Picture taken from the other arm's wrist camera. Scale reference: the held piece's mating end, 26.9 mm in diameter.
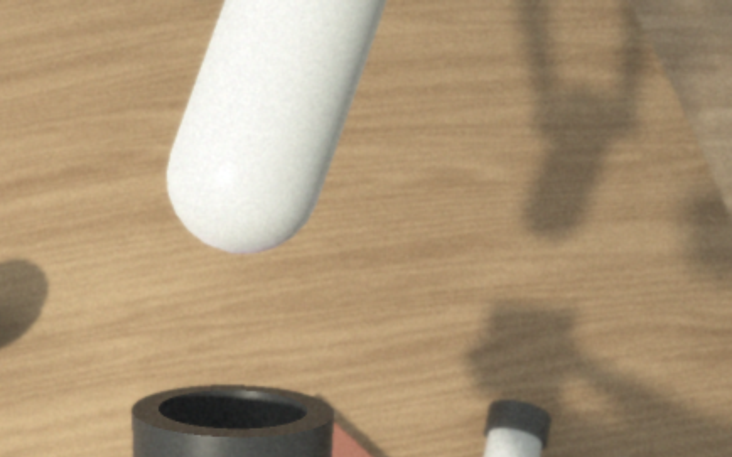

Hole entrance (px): [232, 407]
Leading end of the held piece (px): [219, 248]
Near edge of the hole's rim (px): [233, 428]
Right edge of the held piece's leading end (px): [234, 253]
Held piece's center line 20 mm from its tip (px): [256, 142]
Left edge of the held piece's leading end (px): [205, 243]
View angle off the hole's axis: 75°
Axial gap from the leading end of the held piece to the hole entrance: 29.2 mm
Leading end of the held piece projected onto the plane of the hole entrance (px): [219, 409]
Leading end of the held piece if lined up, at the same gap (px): [233, 248]

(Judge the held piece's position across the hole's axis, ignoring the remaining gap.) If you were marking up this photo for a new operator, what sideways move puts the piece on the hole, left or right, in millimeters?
Right, 2.5 mm

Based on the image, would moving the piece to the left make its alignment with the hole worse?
Yes

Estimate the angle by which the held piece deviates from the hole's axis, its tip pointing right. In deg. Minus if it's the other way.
-19

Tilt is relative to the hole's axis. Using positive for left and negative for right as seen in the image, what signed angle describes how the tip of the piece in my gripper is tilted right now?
19°

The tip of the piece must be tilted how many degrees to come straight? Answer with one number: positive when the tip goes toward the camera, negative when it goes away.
-7°

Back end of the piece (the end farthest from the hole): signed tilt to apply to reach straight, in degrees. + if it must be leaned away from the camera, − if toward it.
-7°
